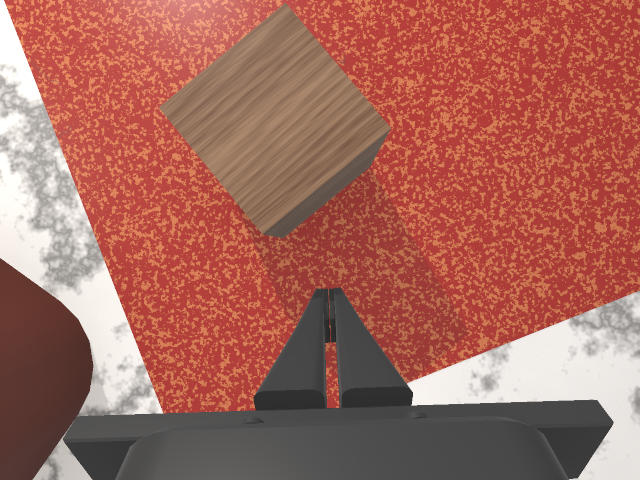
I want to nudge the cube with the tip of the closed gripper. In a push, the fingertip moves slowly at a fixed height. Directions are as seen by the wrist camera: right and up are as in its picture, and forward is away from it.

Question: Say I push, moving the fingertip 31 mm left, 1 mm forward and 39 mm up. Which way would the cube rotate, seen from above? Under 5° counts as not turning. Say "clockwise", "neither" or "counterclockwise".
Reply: clockwise
